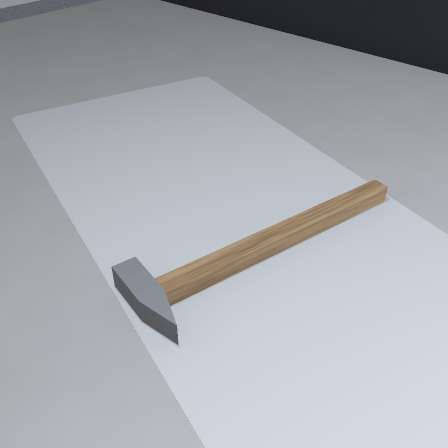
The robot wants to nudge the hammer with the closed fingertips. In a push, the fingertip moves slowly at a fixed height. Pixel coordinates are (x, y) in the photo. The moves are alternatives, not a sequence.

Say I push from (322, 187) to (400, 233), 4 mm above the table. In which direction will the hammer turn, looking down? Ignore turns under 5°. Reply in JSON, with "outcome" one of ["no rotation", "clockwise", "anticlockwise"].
{"outcome": "clockwise"}

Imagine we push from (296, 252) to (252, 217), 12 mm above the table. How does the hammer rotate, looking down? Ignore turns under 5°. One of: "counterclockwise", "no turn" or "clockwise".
counterclockwise

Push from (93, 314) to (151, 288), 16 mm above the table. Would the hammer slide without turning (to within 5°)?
Yes
